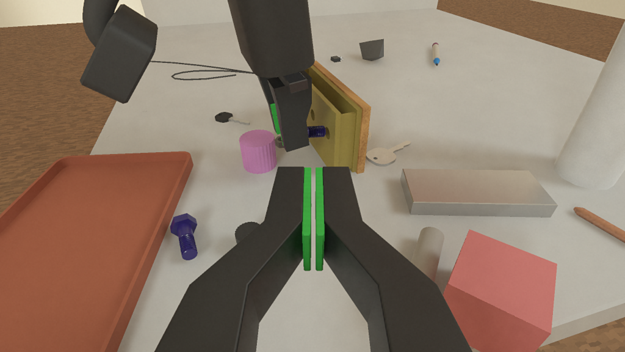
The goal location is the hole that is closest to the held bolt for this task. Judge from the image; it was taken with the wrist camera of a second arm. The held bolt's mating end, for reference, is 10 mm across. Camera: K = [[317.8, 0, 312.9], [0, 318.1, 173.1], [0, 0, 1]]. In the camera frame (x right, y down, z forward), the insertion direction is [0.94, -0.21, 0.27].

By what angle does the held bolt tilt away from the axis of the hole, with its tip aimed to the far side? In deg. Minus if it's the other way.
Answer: 4

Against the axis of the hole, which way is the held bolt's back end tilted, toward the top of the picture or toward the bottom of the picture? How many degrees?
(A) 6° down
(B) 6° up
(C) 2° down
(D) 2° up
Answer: B

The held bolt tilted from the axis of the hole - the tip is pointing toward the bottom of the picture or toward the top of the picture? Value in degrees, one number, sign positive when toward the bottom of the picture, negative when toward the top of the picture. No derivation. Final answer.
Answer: 6

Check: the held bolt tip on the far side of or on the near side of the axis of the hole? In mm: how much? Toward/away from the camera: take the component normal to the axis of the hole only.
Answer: Unclear from this view: probably between 10 mm to the near side and 1 mm to the far side. A closer look or another angle would help.
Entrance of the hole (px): (327, 133)
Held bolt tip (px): (323, 131)
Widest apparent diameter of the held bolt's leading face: 11 px
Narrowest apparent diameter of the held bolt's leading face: 4 px
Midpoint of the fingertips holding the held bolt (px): (290, 136)
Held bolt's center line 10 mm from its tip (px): (312, 131)
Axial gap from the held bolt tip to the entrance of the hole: 4 mm
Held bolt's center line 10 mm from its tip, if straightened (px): (312, 133)
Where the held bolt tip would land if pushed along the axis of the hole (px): (327, 130)
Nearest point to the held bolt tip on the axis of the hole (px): (323, 133)
